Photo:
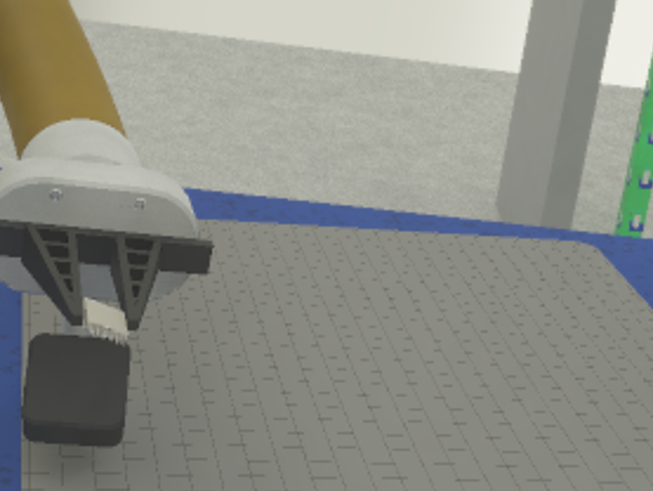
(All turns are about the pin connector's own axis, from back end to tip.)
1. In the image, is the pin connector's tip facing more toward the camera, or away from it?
Toward
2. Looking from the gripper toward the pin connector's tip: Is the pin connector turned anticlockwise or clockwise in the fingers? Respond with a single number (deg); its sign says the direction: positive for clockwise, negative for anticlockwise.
-18
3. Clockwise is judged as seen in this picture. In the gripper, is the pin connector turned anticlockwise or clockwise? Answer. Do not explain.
Clockwise
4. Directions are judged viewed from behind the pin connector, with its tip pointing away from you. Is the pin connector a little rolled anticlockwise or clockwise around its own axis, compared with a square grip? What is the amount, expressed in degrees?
Anticlockwise, 18°
